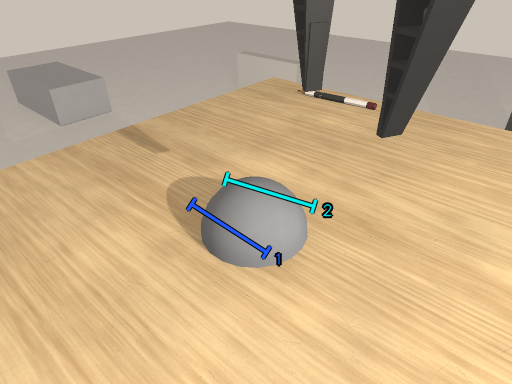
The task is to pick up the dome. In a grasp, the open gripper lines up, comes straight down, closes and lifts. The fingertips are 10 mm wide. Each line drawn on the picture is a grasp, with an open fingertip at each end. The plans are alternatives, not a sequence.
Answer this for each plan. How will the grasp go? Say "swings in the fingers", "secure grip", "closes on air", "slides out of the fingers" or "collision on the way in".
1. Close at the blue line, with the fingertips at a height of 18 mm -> slides out of the fingers
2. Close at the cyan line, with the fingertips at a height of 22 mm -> slides out of the fingers
